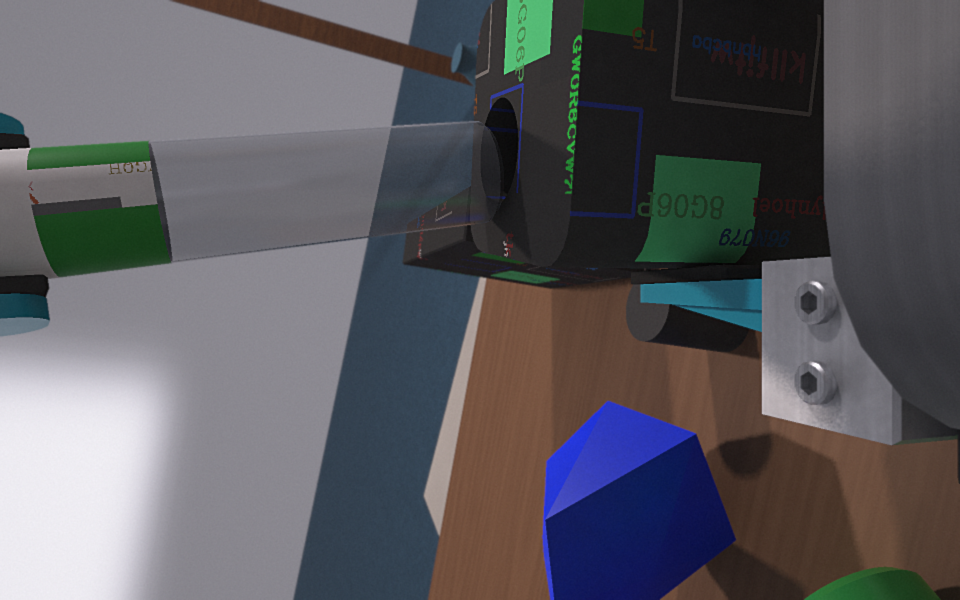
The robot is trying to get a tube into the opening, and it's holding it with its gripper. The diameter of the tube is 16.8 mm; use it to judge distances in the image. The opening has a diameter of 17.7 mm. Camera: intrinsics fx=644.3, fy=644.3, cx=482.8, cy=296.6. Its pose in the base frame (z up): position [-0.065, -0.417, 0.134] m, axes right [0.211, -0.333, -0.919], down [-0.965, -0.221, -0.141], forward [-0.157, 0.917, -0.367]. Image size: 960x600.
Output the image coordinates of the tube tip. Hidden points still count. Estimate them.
[484, 172]

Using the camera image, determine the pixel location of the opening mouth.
[497, 151]

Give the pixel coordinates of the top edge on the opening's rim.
[501, 97]

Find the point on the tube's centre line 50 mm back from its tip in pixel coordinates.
[154, 203]

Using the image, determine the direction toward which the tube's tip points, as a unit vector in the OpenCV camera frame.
[0.91, -0.16, 0.38]

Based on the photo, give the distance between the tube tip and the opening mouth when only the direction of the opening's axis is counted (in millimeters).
2.4 mm

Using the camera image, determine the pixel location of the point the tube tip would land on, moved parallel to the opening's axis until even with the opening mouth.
[497, 173]

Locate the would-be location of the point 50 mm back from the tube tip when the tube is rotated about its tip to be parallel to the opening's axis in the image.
[151, 151]

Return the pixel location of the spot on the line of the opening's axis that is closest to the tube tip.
[484, 150]

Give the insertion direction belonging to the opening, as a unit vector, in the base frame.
[0.15, 0.00, -0.99]

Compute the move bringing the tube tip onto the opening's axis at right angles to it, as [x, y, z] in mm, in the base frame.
[3.4, 0.7, 0.5]

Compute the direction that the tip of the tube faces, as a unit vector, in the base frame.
[0.29, 0.08, -0.95]

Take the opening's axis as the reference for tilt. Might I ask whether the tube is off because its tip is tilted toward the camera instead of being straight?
No

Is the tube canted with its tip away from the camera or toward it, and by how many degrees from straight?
Tip away from the camera, 4°

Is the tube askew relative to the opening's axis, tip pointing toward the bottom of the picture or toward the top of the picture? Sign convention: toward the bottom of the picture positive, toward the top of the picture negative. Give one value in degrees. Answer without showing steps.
-8

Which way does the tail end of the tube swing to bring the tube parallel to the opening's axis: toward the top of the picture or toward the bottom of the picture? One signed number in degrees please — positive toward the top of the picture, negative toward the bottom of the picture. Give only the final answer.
8

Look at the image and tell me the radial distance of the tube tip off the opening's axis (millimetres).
3.5 mm
